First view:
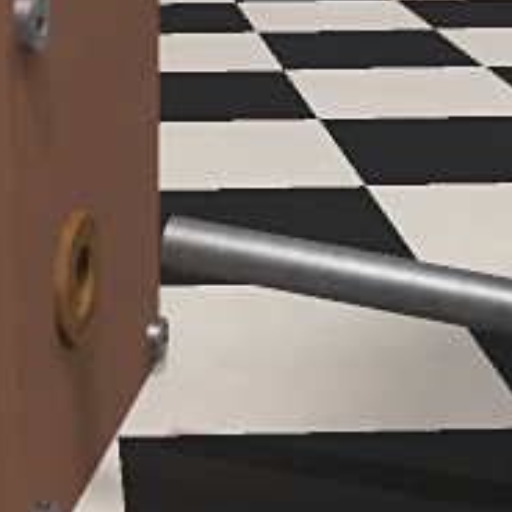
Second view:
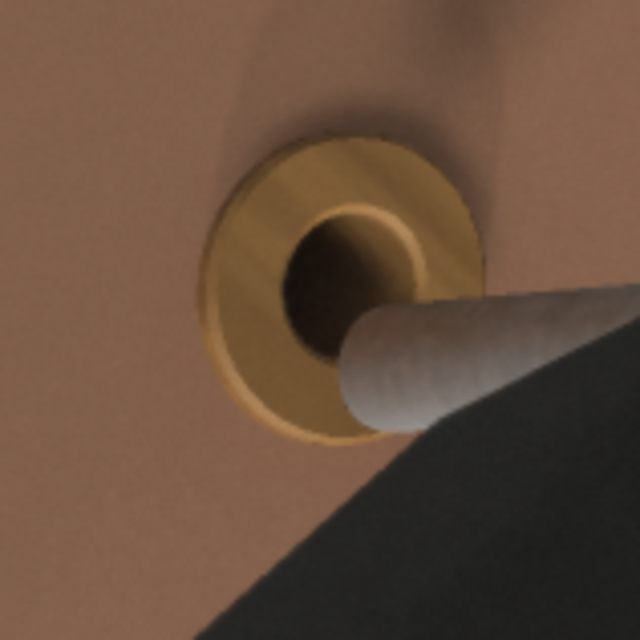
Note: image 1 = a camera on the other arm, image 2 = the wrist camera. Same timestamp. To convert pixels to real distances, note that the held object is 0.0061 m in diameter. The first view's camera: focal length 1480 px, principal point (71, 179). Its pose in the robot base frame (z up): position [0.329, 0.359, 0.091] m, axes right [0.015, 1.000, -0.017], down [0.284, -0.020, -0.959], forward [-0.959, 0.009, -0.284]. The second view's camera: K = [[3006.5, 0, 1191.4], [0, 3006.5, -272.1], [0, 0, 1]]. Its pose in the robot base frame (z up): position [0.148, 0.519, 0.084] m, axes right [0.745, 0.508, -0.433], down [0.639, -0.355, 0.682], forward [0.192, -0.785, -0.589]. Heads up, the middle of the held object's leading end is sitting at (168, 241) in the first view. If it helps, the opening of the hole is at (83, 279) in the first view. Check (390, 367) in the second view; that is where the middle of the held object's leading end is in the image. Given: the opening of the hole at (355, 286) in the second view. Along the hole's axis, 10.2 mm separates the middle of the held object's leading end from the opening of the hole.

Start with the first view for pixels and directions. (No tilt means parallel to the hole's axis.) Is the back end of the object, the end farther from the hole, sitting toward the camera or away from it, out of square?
Toward the camera
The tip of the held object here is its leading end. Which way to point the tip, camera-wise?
Toward the camera.
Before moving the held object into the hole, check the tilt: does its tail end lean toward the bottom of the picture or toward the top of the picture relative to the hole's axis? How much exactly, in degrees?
Down, 6°
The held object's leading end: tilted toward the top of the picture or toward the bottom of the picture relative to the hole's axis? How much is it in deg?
Up, 6°
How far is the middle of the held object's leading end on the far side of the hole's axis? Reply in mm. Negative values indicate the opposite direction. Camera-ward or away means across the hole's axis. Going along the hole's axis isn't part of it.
-1.8
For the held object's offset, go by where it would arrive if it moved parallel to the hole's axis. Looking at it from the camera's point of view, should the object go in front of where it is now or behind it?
behind
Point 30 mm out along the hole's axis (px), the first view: (340, 301)
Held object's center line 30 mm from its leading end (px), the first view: (431, 291)
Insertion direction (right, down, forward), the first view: [-0.96, -0.06, 0.27]
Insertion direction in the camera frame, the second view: [-0.70, 0.16, 0.70]
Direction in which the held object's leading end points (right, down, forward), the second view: [-0.78, 0.17, 0.61]
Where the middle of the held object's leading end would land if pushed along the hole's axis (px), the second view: (289, 369)
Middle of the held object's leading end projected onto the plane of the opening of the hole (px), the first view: (83, 235)
